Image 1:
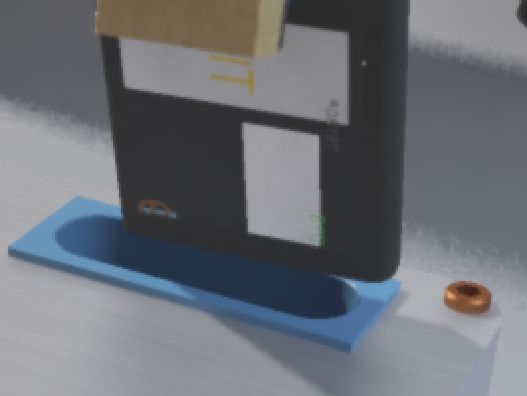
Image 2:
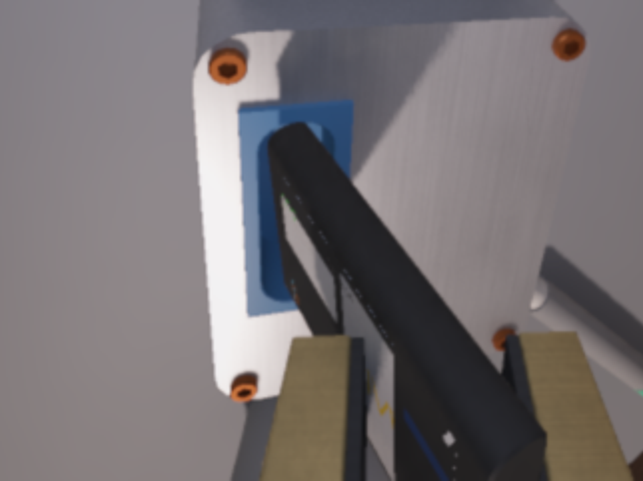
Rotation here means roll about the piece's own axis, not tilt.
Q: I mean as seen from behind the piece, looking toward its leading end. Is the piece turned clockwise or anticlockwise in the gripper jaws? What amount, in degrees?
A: 0°
